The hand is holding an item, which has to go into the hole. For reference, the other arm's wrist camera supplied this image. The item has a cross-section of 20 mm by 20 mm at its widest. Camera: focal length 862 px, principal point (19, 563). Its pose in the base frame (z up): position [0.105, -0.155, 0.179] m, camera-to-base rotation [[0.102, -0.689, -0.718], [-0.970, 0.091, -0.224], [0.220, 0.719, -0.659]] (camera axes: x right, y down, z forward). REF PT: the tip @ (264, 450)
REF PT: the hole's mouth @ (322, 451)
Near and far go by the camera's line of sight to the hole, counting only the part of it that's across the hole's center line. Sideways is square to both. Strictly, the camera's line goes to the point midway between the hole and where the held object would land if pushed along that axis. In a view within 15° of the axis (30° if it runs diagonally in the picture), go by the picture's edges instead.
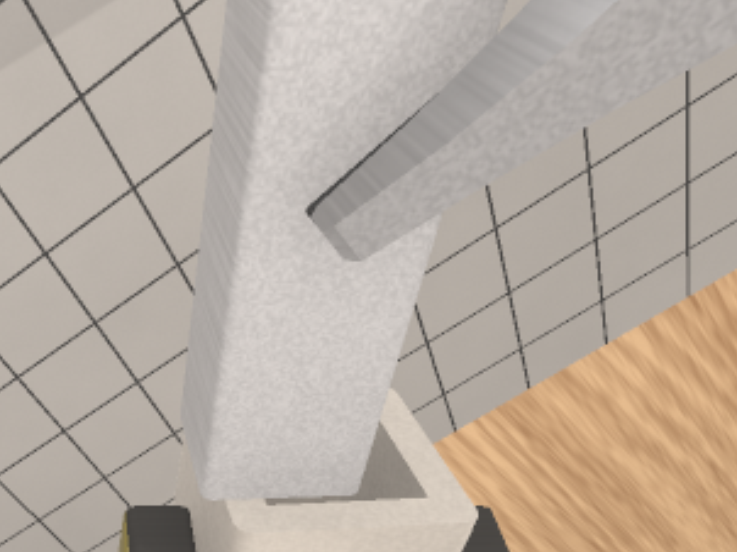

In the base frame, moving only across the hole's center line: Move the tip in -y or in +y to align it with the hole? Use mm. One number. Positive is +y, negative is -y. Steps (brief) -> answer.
Move right ≈ 7.3 mm, along [0.12, -0.82, 0.55]
Move away from the camera ≈ 3.4 mm, along [0.01, -0.56, -0.83]
y: 7.3 × -0.82 + 3.4 × -0.56 = -7.9 mm
=> -7.9
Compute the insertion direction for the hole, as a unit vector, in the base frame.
[-0.99, -0.10, 0.06]
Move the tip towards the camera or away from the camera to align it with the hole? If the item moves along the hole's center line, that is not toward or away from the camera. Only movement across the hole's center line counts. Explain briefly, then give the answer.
Tip at (264, 450), hole at (322, 451)
Gap along the axis ≈ 0.8 mm
Pushed straight in, it lands at (263, 454)
Its miss has a component of 14.7 px towards the camera
Scale that way ≈ 4.35 px/mm
Offset = 14.7 / 4.35 = 3.4 mm
=> Away
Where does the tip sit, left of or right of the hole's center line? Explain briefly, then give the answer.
Tip at (264, 450), hole at (322, 451)
Gap along the axis ≈ 0.8 mm
Pushed straight in, it lands at (263, 454)
Its miss has a component of 56.3 px left
Scale that way ≈ 7.7 px/mm
Offset = 56.3 / 7.7 = 7.3 mm
=> Left
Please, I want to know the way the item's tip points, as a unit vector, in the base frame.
[-0.99, -0.12, 0.07]
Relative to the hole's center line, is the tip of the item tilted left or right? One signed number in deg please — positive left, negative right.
-1
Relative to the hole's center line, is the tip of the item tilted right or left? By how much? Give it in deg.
1 degree right
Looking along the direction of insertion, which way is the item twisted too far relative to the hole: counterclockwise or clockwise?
clockwise
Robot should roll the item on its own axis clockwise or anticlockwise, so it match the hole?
anticlockwise
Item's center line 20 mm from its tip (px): (291, 312)
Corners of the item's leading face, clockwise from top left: (178, 410), (319, 405), (361, 495), (201, 500)
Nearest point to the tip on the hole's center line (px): (323, 447)
